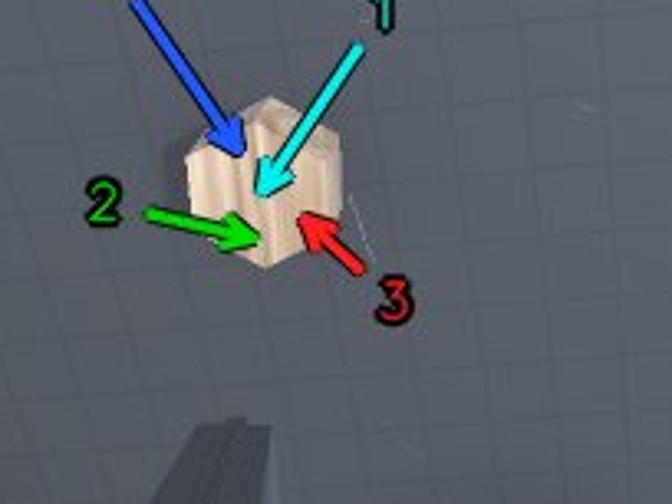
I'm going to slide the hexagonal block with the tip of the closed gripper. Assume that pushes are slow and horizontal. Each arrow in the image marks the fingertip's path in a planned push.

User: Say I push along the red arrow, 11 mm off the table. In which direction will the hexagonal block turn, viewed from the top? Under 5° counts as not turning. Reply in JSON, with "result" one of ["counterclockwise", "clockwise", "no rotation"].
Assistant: {"result": "no rotation"}
